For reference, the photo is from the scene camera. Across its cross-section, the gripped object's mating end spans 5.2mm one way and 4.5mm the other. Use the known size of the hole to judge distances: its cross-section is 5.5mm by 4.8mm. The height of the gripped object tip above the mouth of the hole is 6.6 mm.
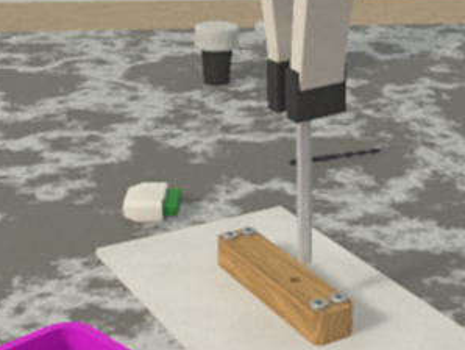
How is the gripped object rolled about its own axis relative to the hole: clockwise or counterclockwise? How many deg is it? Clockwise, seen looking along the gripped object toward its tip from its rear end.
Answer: Unclear from this view: somewhere between 28 degrees clockwise and 23 degrees counterclockwise. A closer look or another angle would help.
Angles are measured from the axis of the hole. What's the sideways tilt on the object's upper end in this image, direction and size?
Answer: Left, 2°
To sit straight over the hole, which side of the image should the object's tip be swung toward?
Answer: Left
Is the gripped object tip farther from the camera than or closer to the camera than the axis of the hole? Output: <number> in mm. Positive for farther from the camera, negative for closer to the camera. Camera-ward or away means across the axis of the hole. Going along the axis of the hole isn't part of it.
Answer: 2
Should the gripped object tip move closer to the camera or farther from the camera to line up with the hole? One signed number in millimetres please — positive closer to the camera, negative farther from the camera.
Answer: 2
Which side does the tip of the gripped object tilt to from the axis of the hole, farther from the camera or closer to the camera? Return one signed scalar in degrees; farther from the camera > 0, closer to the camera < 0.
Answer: 2
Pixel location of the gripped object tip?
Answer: [304, 261]
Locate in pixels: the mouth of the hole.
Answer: [296, 280]
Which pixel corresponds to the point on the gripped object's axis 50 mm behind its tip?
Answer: [304, 134]
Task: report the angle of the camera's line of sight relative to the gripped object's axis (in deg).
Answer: 61 degrees
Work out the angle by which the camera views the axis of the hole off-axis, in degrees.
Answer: 63 degrees
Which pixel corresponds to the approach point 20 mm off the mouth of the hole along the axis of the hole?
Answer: [297, 229]
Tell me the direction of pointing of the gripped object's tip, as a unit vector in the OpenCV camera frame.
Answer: [-0.01, 0.96, 0.28]
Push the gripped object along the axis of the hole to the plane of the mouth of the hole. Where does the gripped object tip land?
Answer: [304, 278]
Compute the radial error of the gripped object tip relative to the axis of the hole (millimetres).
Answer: 3 mm
